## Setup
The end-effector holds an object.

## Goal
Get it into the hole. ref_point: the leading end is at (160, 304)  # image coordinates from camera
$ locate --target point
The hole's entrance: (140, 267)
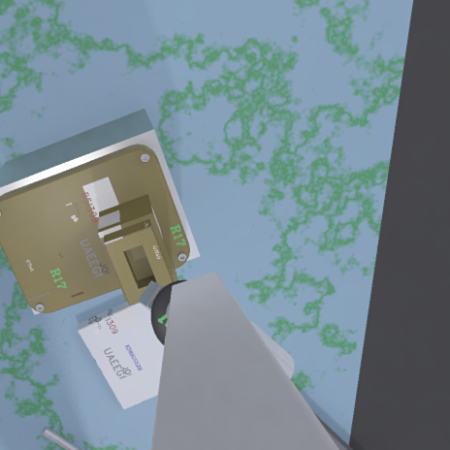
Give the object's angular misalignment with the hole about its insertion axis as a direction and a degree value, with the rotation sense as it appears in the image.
anticlockwise 27 deg
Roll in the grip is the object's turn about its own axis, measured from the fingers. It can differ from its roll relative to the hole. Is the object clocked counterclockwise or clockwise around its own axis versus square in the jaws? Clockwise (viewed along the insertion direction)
counterclockwise
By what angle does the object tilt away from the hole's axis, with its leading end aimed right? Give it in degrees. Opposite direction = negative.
-28
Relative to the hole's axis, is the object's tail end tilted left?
no
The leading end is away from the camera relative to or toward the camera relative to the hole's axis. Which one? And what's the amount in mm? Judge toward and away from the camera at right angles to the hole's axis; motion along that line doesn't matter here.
toward, 6.5 mm
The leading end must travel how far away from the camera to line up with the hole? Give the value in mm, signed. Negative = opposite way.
6.5
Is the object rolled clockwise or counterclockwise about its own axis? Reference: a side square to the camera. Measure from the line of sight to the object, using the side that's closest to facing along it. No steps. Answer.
clockwise
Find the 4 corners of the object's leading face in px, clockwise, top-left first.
(150, 281), (182, 307), (169, 326), (137, 300)
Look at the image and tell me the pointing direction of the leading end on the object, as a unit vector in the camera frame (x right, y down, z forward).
[-0.47, -0.16, 0.87]
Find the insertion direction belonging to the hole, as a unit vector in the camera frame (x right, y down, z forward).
[0.00, -0.30, 0.95]
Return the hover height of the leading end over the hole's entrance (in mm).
50.2 mm
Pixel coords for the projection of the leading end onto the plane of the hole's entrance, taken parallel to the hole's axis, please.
(150, 251)
